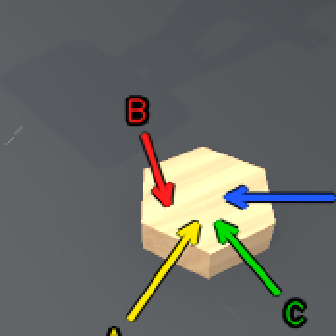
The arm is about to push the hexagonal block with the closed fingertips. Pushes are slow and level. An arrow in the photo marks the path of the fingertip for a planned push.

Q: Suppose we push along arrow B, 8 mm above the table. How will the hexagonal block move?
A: It slides, and turns counterclockwise by about 20° (seen from above).
